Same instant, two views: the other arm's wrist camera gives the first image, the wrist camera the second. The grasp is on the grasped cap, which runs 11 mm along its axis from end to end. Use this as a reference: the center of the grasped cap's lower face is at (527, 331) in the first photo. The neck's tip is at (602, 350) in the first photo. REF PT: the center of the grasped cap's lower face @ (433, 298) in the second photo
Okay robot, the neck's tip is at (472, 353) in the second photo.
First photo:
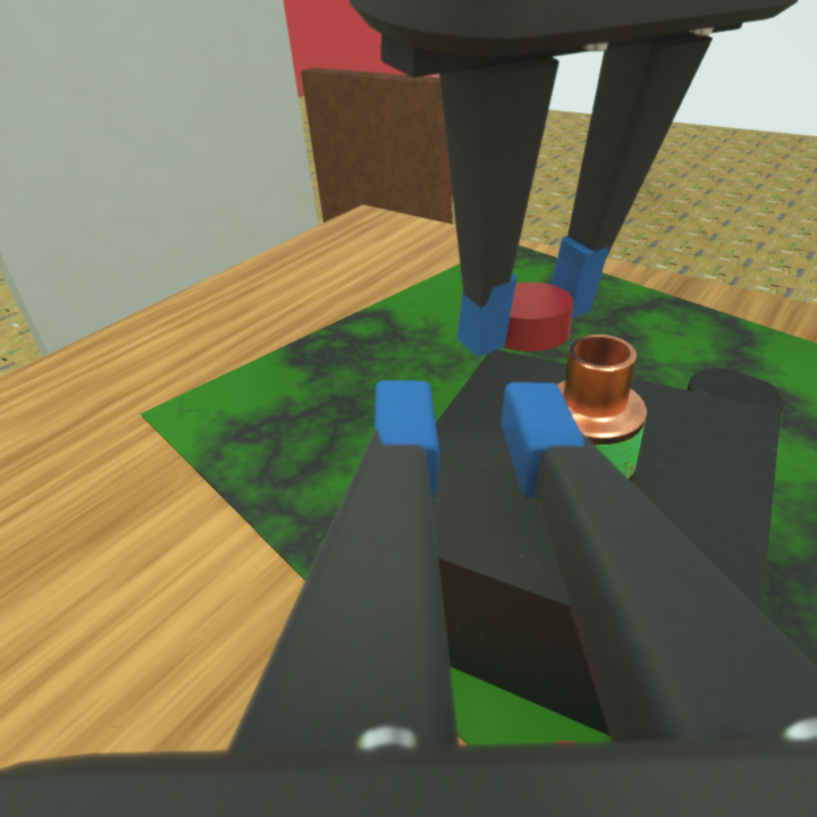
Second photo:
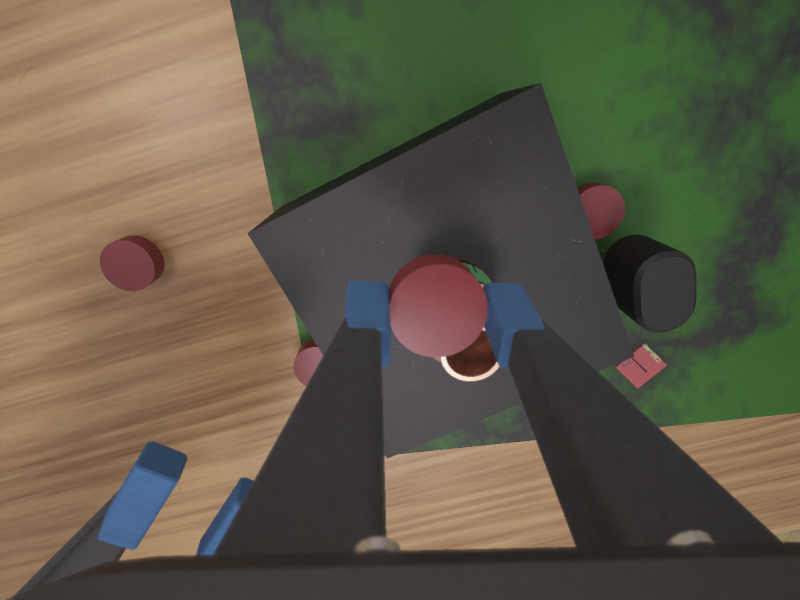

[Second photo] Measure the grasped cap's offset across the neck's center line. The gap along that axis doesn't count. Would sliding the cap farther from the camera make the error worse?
No

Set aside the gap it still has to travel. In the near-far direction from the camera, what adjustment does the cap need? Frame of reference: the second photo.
Move it farther from the camera.

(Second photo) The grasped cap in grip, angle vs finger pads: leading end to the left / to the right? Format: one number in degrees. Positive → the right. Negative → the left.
0
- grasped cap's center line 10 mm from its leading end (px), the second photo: (437, 310)
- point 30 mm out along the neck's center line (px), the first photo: (615, 260)

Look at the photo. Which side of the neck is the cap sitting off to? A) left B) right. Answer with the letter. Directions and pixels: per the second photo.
A

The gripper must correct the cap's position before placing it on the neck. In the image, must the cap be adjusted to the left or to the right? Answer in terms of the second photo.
To the right
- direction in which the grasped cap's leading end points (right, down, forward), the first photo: [0.05, 0.82, 0.56]

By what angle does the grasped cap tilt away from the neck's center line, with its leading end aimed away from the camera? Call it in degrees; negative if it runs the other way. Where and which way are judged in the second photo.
1

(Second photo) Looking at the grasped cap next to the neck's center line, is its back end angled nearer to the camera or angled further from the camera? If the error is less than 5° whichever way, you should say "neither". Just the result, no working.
neither
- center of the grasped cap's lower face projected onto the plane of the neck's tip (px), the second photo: (432, 294)

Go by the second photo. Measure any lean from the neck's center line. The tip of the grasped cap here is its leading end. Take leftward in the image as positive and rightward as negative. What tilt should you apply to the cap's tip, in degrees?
-2°

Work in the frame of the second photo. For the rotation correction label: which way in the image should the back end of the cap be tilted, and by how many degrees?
Left, 2°
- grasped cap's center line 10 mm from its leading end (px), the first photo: (529, 303)
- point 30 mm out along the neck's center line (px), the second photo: (492, 409)
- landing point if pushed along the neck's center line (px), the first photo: (527, 341)

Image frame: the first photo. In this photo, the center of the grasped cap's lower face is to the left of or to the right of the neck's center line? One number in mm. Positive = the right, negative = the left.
-23

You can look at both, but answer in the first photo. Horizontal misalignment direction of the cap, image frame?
left

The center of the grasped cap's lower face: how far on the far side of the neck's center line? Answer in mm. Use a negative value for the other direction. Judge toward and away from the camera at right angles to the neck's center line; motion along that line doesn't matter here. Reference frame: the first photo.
3

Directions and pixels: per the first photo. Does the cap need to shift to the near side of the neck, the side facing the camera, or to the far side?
near
